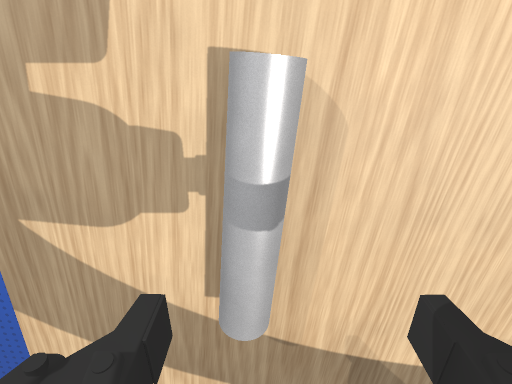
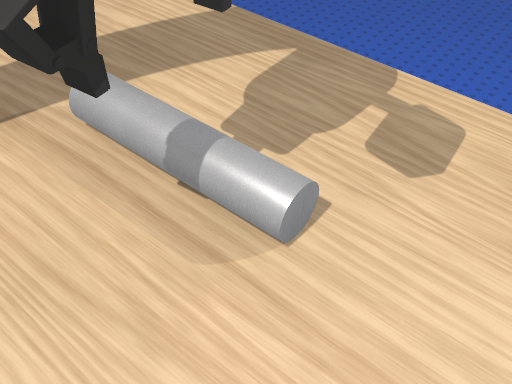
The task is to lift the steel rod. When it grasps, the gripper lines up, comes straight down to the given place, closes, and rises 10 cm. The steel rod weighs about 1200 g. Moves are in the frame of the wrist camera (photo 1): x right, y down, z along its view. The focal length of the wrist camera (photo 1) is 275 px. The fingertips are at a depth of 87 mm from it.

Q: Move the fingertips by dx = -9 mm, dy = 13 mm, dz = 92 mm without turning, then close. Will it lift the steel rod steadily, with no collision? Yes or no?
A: No

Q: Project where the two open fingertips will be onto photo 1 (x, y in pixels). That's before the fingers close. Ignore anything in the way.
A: (200, 272) and (318, 272)

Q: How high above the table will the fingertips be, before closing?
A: 13 mm

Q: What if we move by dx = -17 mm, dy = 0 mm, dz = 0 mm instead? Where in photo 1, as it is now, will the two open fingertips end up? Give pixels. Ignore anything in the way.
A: (114, 315) and (357, 316)

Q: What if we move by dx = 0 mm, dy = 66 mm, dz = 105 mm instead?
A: (216, 342) and (326, 342)
